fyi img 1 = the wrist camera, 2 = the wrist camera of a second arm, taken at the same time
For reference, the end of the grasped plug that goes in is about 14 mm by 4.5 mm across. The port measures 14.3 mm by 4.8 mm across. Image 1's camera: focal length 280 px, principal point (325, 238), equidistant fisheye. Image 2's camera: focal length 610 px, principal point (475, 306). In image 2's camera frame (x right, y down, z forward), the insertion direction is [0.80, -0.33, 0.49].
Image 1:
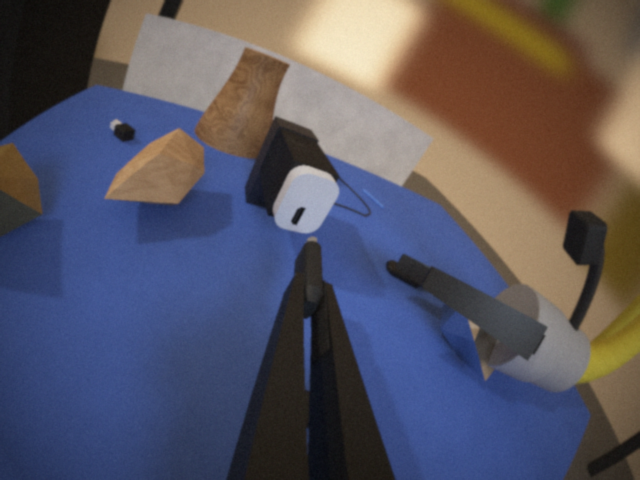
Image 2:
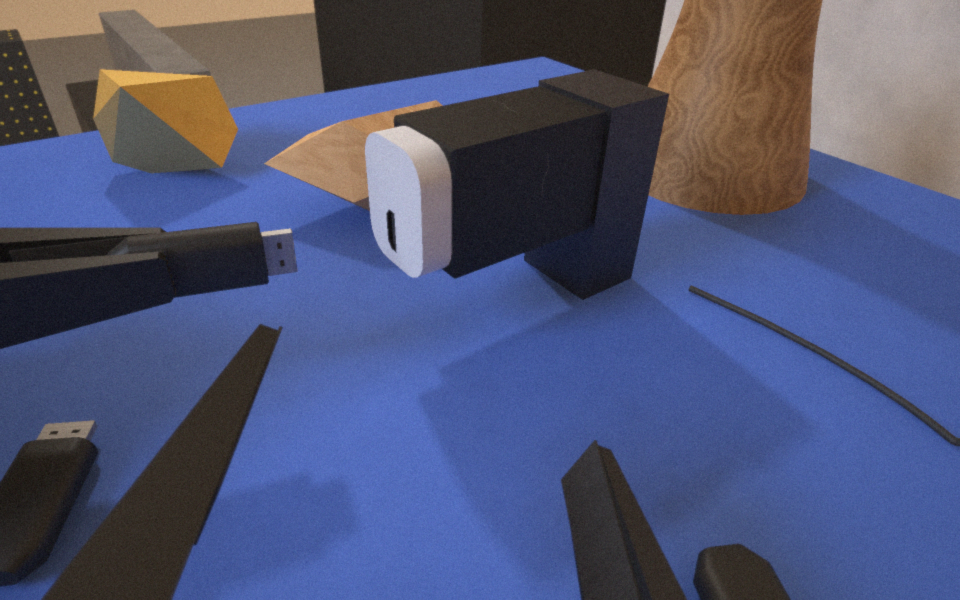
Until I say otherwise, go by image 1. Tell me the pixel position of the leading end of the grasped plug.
(308, 245)
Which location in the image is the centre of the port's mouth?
(297, 215)
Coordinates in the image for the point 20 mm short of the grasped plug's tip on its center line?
(307, 267)
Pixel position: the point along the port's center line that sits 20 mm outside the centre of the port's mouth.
(303, 234)
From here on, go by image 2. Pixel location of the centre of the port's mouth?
(391, 230)
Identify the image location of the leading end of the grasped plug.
(294, 249)
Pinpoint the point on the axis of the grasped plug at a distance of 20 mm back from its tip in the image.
(225, 258)
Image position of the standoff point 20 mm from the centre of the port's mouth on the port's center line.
(337, 246)
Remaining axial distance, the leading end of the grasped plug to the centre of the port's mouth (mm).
33 mm
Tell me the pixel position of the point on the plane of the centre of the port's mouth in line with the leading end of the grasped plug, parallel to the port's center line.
(388, 220)
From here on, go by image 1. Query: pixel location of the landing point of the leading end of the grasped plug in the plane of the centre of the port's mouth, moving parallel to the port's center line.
(296, 212)
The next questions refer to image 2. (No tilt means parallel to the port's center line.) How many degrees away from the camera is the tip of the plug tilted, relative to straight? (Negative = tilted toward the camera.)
-13°
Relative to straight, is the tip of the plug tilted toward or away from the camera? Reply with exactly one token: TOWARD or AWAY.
TOWARD
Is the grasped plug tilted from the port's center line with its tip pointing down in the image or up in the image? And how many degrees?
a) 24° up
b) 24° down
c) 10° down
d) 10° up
c
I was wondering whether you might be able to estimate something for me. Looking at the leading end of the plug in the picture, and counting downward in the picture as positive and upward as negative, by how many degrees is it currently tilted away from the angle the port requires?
+10°
